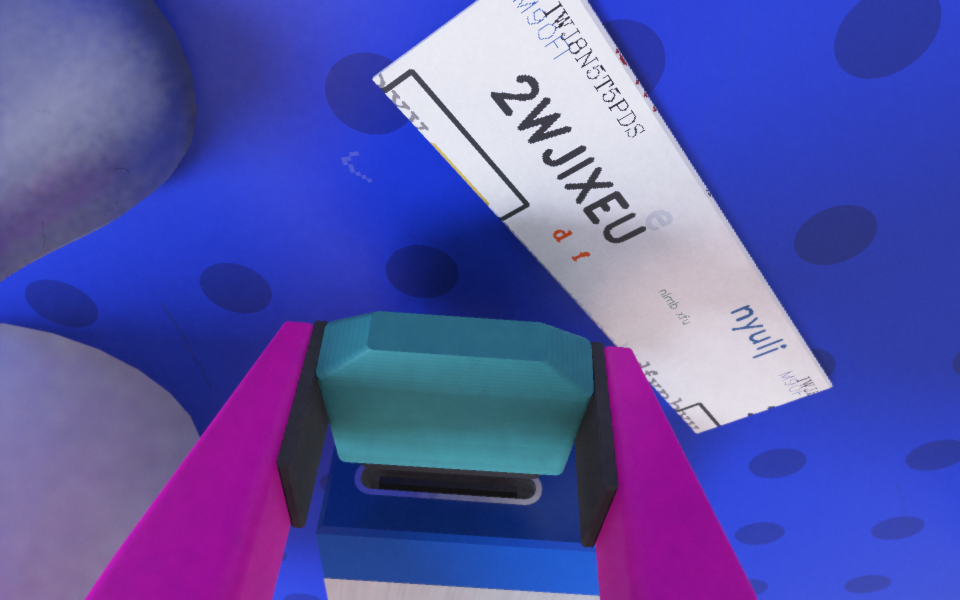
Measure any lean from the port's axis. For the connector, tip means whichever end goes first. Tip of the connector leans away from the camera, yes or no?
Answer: Yes
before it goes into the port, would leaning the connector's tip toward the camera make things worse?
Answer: no
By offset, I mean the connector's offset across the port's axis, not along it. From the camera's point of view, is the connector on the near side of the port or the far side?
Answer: The near side.
